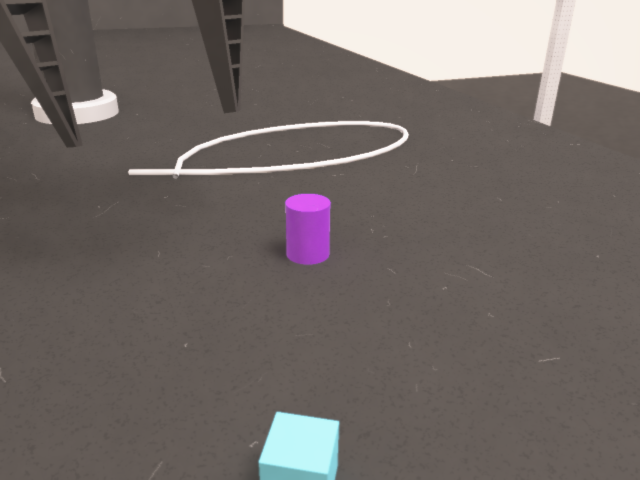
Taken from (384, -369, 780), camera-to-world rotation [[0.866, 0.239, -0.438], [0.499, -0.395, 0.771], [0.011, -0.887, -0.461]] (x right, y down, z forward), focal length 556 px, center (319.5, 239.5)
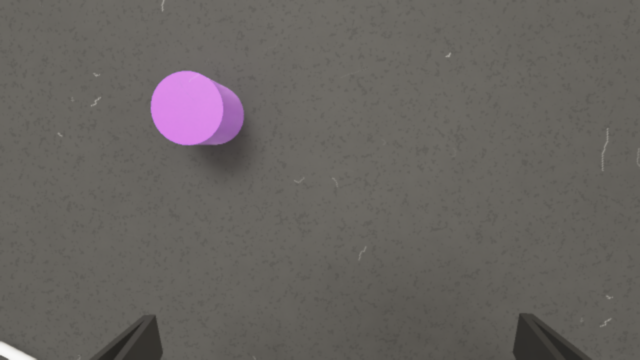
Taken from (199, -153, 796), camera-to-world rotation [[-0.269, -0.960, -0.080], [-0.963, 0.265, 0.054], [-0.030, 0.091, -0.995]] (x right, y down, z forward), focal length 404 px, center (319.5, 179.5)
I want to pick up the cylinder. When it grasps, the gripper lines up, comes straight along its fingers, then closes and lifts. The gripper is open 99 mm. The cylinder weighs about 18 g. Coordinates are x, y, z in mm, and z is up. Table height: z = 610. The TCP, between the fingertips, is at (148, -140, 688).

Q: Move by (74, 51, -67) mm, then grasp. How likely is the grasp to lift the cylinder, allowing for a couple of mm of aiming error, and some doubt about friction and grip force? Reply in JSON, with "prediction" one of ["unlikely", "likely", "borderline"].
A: {"prediction": "borderline"}
